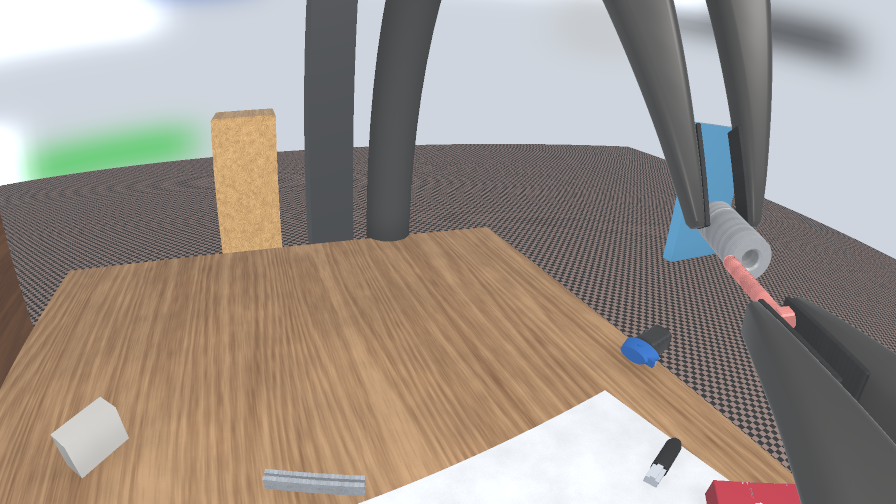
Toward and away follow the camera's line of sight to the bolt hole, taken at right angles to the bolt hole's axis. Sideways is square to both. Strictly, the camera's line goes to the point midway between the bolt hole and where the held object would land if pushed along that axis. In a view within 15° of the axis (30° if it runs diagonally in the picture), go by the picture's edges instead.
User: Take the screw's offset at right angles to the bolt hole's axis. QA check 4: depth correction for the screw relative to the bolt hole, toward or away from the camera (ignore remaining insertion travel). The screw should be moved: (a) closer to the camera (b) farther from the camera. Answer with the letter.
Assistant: b
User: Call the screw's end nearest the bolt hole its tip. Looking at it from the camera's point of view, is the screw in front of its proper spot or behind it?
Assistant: front
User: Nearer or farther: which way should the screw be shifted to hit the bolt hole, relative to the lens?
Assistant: Farther
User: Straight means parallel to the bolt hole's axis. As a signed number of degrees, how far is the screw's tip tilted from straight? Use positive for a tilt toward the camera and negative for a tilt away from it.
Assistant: +2.6°
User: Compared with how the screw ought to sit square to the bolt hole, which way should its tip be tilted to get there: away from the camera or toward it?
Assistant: Away from the camera
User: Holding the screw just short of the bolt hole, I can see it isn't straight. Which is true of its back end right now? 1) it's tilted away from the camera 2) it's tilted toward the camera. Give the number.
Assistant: 1
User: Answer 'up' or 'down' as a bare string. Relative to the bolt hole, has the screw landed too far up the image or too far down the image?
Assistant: down
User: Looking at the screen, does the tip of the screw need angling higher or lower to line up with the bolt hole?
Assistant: Higher
